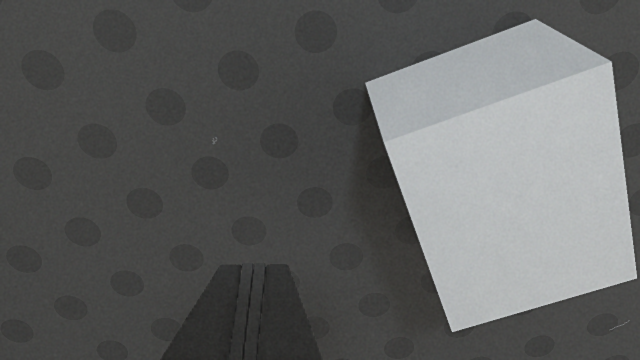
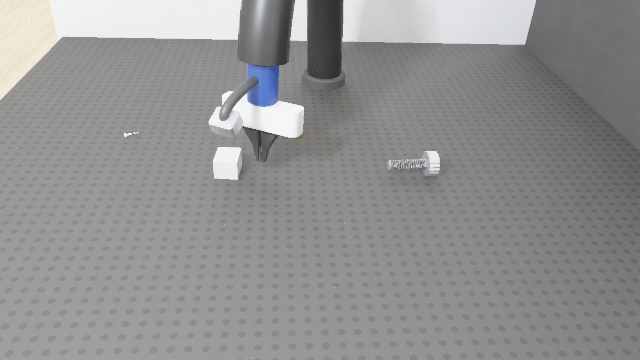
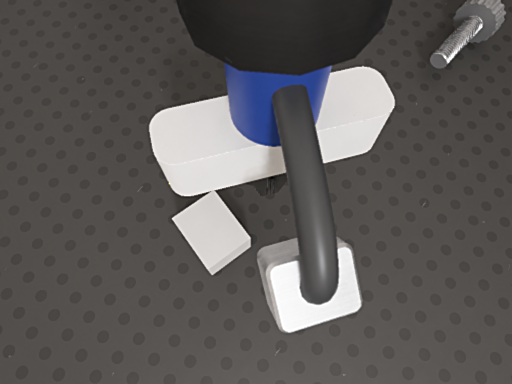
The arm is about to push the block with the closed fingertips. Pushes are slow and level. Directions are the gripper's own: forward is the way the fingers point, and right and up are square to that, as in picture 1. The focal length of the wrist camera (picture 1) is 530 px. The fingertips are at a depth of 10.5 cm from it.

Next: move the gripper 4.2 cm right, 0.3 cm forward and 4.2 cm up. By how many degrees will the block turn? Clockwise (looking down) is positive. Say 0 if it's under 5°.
50
